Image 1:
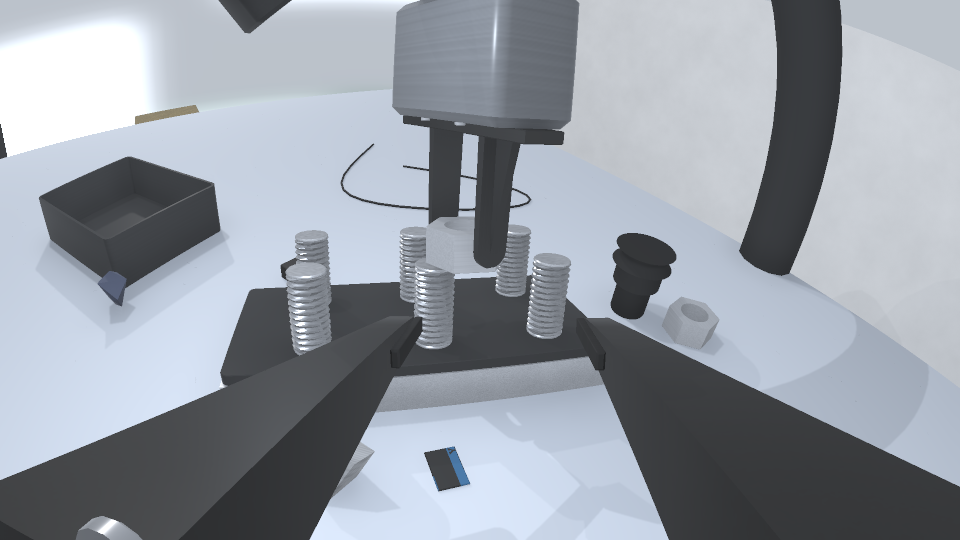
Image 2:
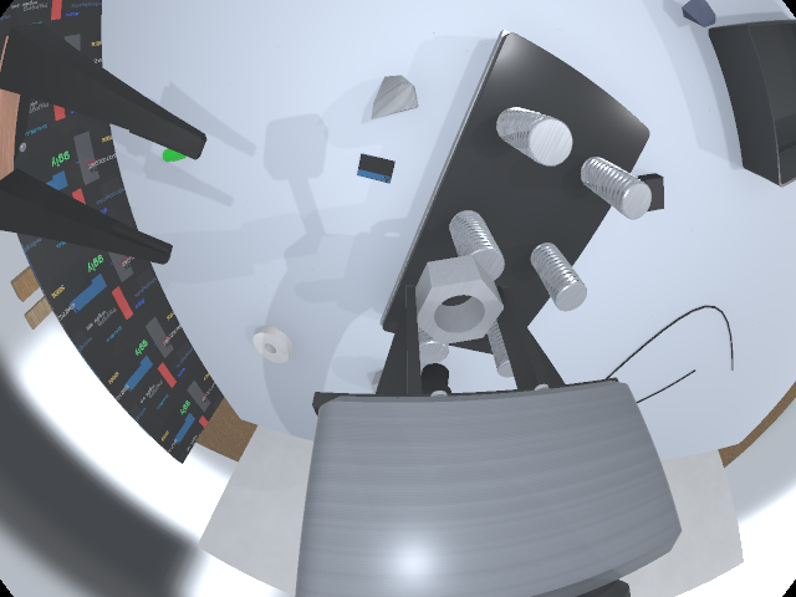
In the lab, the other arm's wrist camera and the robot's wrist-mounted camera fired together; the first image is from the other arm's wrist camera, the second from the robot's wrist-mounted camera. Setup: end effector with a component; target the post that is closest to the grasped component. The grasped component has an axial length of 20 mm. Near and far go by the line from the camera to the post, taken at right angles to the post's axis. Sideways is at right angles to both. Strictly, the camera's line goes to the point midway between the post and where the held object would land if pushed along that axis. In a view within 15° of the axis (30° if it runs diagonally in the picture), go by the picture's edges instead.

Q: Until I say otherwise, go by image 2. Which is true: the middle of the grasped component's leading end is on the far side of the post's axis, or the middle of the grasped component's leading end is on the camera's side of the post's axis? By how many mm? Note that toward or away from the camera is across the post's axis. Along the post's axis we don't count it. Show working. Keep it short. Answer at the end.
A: Image 2: leading end at (453, 288), post at (484, 267)
Image 1: leading end at (465, 261), post at (434, 263)
Let g be the gap along the axis, d the offset away from image 2's camera, and s the offset to the right in image 2
s ≈ -19.0 mm
In image 2 it looks 4.1 mm out along the axis: 0.61 g + 0.79 d + 0.08 s = 4.1
In image 1 it looks 1.7 mm out along the axis: 0.94 g + 0.27 d + 0.21 s = 1.7
Solving: g = 5.2 mm, d = 3.1 mm
Answer: far side, 3.1 mm
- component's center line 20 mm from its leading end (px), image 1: (467, 225)
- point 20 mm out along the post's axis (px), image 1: (435, 229)
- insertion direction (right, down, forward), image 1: [-0.06, 0.94, 0.35]
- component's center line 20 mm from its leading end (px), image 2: (459, 314)
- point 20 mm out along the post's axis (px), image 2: (493, 291)
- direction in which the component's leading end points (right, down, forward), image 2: [-0.01, -0.64, 0.77]
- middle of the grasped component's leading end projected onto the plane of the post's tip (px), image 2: (451, 282)
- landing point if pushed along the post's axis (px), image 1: (465, 270)
